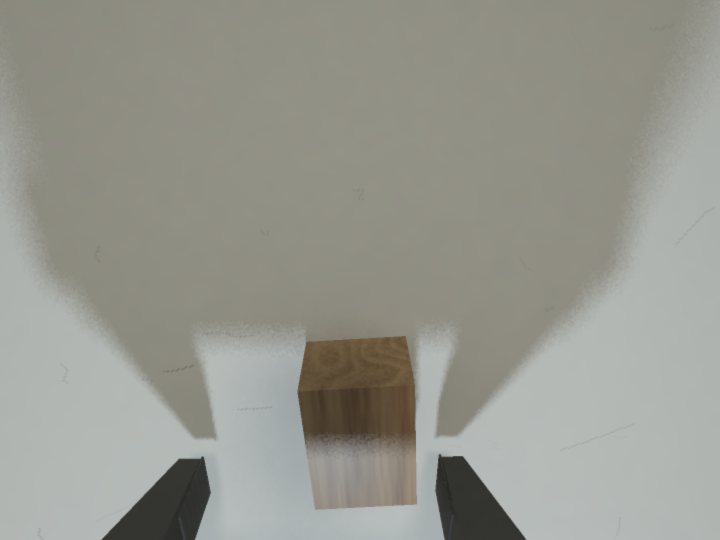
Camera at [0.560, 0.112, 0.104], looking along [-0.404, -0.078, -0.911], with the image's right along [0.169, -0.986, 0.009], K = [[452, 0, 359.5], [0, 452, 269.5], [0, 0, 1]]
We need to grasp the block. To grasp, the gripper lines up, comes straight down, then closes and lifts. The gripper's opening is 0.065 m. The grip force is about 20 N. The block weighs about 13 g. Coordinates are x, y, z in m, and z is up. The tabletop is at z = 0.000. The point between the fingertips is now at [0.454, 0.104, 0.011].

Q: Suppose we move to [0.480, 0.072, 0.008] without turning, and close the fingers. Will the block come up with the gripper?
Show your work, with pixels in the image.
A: Open fingertips: [331, 411] and [570, 409]
Their height above the table: 0.008 m
Way in: a finger hits the block at [329, 466].
Answer: No
